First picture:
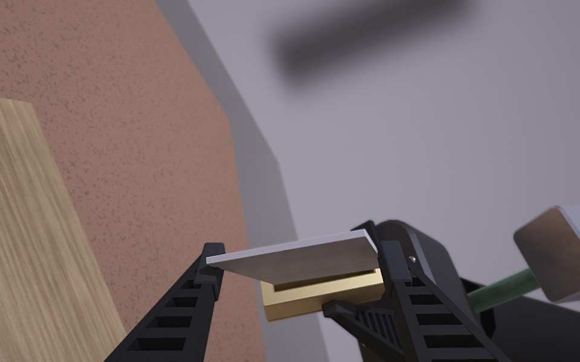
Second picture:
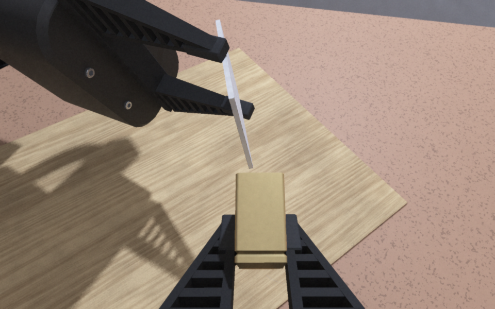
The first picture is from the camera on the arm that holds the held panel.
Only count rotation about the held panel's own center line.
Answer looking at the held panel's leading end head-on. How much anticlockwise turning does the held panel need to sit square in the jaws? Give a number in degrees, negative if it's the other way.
6
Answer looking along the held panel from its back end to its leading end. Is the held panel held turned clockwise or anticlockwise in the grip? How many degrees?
anticlockwise, 6°
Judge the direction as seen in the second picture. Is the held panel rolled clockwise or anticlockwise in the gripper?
clockwise
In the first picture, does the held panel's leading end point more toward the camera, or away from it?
away
